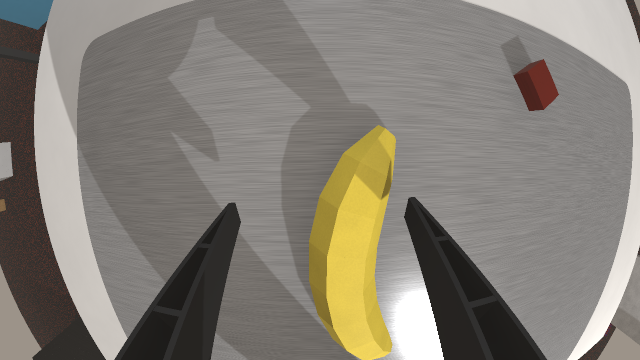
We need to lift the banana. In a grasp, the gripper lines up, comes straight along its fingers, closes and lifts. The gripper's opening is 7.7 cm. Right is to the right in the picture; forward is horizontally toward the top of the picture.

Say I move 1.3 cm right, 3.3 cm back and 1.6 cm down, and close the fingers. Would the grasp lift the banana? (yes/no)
yes

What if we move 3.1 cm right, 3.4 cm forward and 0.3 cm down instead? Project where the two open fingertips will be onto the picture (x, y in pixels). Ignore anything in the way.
(305, 136) and (463, 136)

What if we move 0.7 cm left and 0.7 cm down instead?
(230, 208) and (388, 204)

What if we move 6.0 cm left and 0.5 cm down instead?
(145, 205) and (275, 205)

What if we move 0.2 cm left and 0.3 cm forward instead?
(233, 205) and (402, 200)

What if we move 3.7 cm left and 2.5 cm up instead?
(142, 224) and (326, 227)

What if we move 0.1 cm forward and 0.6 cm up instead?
(233, 215) and (411, 209)
